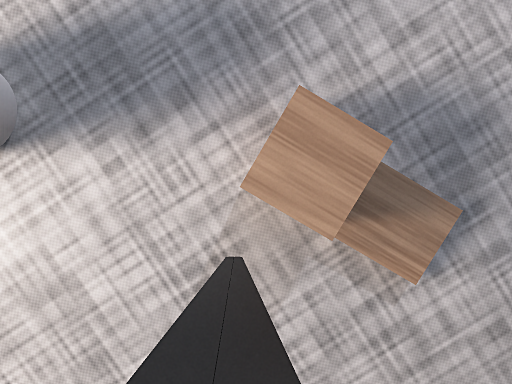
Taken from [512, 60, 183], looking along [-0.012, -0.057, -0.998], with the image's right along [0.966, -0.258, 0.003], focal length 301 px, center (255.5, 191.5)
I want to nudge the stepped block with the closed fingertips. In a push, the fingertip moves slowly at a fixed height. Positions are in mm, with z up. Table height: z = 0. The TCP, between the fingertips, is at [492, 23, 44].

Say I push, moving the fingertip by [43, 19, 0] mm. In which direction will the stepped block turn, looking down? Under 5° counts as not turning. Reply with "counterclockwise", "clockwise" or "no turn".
no turn
